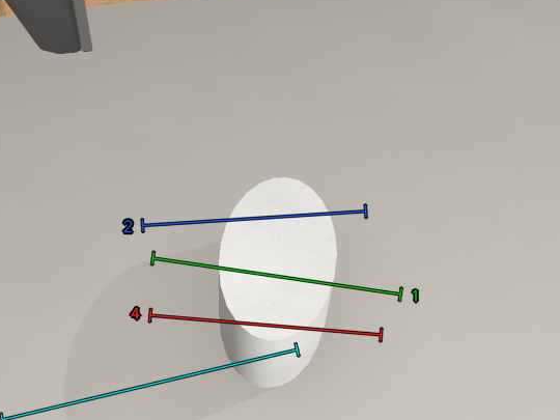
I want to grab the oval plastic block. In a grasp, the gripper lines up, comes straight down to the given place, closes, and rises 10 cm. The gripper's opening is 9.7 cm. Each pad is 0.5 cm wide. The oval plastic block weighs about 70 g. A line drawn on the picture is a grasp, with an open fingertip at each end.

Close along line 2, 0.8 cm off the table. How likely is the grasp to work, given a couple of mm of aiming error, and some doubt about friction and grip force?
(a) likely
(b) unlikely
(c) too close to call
b
